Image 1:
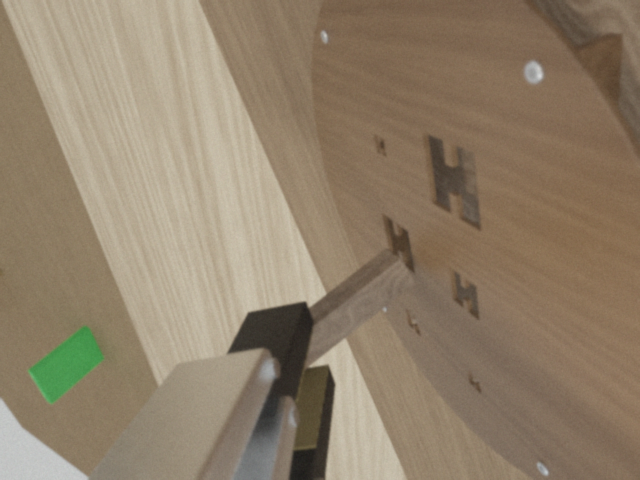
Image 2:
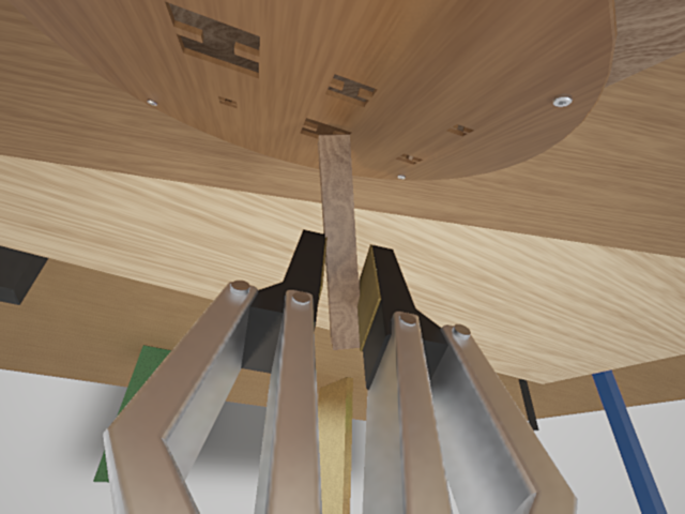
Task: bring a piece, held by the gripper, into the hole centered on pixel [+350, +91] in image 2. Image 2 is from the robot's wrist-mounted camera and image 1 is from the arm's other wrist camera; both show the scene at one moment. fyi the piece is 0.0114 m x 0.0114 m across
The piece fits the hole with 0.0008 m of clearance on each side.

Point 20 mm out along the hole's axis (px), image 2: [336, 156]
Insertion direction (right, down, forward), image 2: [0.21, -0.98, 0.03]
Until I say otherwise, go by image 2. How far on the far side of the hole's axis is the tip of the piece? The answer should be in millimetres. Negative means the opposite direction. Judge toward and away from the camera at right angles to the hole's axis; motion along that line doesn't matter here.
29
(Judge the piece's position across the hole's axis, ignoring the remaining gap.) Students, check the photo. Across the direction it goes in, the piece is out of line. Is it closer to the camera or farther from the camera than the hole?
Farther
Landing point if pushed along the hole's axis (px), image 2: [335, 127]
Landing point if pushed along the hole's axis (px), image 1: [412, 259]
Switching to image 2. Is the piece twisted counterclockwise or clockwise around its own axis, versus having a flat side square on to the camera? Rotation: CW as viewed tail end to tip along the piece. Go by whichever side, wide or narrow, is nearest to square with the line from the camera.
Clockwise
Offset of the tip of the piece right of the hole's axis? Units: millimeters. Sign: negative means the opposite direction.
-2
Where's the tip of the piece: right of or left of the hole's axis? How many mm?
2 mm left
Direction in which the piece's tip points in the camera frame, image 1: [0.79, -0.61, 0.07]
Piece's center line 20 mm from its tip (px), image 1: [356, 299]
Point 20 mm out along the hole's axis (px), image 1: [407, 322]
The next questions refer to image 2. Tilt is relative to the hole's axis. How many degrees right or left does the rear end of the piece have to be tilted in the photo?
16.2° left.
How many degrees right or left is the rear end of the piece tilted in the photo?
16.2° right.
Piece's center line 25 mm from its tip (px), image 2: [337, 204]
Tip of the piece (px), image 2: [333, 138]
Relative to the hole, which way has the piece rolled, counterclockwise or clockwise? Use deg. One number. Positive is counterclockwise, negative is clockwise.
8.1
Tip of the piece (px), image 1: [401, 264]
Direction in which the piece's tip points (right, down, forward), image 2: [-0.06, -1.00, -0.06]
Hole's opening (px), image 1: [464, 293]
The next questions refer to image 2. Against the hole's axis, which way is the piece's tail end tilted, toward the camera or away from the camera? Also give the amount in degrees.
3.6° away
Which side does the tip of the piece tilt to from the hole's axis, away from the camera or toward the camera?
Toward
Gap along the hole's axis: 5 mm
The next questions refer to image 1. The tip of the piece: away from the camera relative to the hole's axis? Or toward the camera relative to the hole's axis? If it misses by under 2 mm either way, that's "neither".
Away
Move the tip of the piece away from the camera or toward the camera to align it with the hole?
Toward
